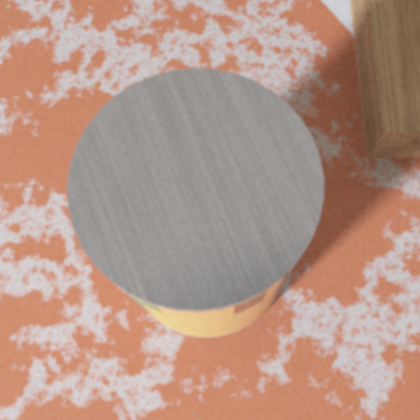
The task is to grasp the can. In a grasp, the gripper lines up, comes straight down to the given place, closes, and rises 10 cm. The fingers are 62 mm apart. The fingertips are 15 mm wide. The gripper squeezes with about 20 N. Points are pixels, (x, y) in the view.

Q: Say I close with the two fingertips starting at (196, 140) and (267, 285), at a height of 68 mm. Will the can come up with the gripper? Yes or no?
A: No
